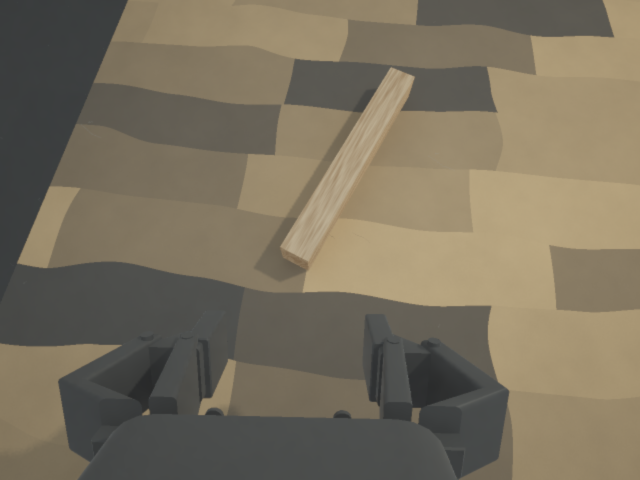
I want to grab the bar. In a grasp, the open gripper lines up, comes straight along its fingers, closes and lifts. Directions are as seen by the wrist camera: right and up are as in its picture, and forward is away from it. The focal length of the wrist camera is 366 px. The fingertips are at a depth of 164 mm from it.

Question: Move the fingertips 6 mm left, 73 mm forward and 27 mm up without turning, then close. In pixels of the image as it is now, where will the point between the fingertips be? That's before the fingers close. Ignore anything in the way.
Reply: [293, 267]

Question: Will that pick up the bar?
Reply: No

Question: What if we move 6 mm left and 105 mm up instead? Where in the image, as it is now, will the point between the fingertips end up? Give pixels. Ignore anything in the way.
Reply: [282, 105]

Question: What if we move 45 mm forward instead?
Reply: [300, 317]

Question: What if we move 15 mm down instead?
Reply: [295, 371]

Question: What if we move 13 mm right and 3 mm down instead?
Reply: [324, 345]
